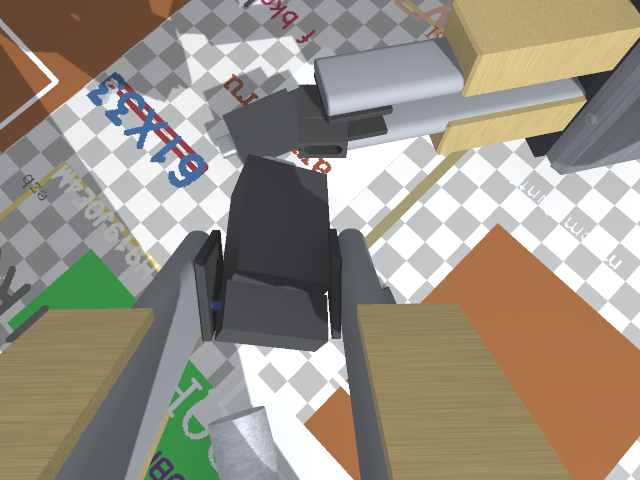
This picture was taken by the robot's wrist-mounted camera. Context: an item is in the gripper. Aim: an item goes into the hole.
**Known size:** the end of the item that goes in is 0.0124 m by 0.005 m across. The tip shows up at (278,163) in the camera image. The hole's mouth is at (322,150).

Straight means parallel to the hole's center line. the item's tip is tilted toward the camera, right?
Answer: no
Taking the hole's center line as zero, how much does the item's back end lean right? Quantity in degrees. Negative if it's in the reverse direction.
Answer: 0
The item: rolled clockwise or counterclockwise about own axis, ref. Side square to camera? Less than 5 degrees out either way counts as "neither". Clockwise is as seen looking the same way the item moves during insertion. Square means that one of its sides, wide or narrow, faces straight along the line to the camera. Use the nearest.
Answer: clockwise
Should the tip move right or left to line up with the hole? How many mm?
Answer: 14 mm right
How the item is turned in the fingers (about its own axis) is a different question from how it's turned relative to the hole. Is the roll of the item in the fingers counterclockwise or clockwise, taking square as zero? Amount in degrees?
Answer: 22 degrees clockwise
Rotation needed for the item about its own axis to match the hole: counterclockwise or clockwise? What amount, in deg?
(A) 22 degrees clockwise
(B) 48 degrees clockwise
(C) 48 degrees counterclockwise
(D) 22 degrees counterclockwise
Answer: D
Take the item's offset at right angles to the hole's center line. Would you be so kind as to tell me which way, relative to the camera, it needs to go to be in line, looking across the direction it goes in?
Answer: Away from the camera
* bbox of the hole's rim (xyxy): [303, 145, 341, 155]
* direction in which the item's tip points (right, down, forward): [-0.02, -0.85, 0.52]
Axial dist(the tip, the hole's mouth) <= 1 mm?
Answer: no
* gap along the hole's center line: 7 mm
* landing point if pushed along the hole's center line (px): (278,146)
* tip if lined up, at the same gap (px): (323,167)
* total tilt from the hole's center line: 8 degrees
